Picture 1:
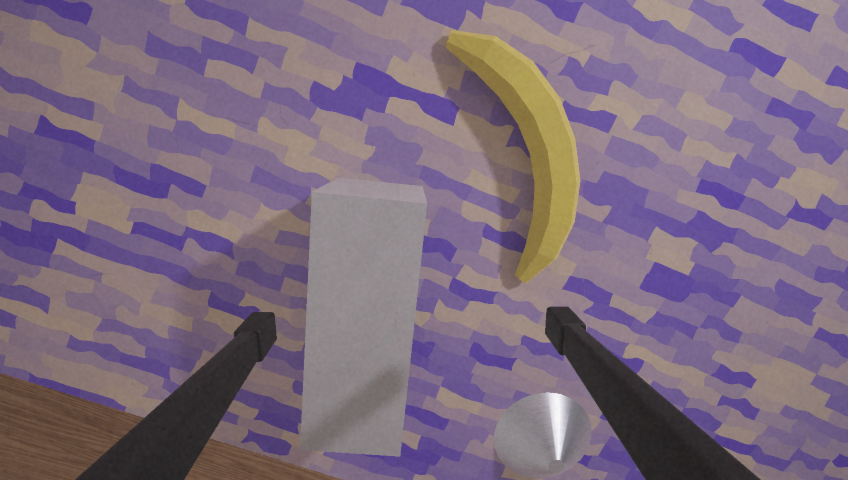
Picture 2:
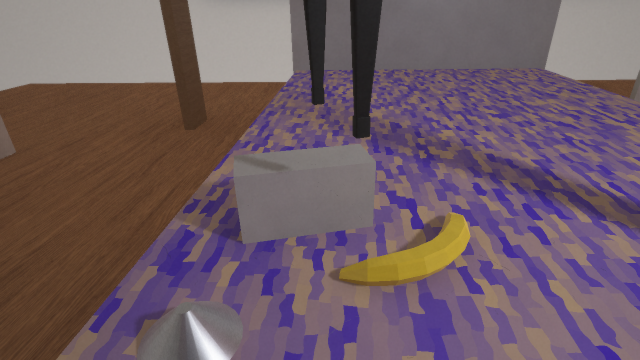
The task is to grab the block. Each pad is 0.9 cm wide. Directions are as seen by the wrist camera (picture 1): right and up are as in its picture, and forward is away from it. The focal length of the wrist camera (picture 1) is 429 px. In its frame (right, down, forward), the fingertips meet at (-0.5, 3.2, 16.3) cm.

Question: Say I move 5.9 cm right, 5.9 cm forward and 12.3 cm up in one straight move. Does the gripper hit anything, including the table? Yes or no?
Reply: No

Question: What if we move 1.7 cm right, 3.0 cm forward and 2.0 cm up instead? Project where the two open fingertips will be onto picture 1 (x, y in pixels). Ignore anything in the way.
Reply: (338, 268) and (564, 265)

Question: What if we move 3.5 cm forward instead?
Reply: (302, 311) and (524, 306)

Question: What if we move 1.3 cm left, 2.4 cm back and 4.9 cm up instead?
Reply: (209, 188) and (527, 185)

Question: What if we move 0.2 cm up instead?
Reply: (276, 319) and (545, 314)
